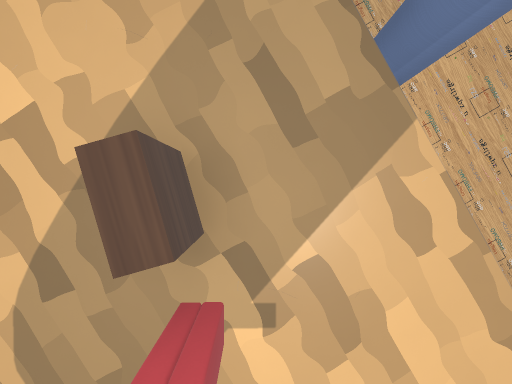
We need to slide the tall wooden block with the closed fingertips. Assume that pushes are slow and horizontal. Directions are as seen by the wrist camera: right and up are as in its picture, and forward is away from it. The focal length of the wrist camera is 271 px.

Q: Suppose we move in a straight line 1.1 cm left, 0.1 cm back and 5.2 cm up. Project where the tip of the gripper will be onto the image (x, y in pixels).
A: (177, 212)

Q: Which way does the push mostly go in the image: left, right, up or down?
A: up

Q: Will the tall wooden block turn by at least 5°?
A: Yes

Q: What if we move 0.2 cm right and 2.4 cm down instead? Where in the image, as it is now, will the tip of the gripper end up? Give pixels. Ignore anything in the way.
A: (205, 375)
